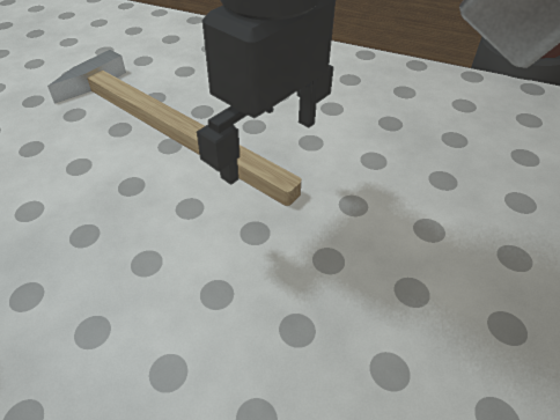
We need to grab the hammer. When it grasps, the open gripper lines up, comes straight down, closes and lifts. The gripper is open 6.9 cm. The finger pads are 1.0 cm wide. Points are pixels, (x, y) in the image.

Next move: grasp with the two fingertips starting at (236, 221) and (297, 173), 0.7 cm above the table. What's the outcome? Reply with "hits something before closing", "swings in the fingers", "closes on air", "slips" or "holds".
swings in the fingers
